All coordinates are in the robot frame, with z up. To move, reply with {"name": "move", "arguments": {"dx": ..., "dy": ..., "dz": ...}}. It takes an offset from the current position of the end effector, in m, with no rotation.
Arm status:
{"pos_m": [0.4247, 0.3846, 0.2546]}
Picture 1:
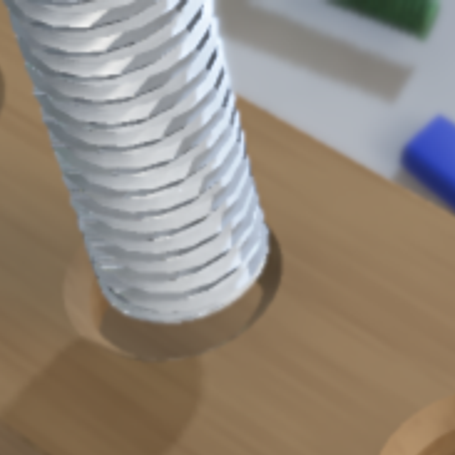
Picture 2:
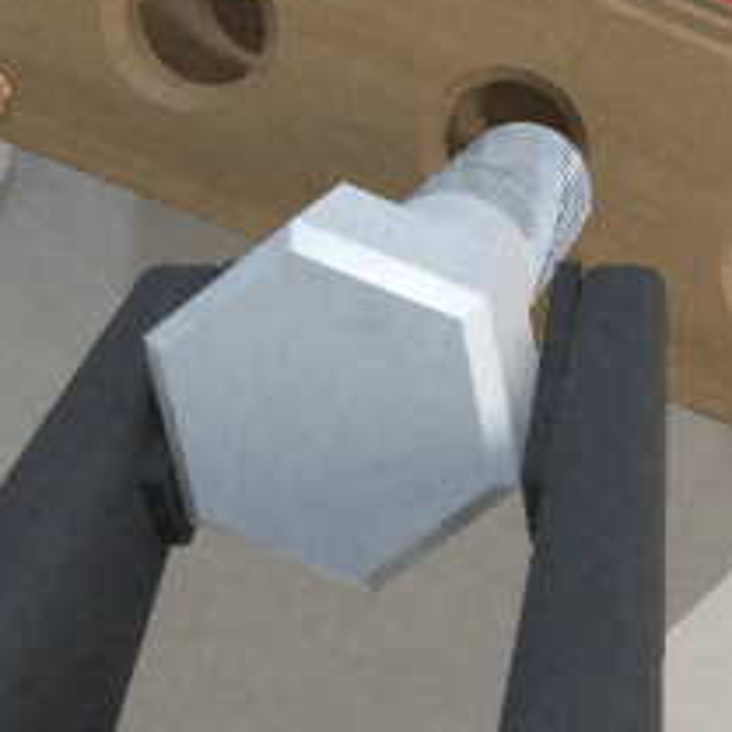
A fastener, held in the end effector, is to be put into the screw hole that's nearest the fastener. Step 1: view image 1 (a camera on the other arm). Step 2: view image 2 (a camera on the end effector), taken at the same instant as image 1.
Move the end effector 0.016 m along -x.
{"name": "move", "arguments": {"dx": -0.0160, "dy": 0.0000, "dz": 0.0000}}
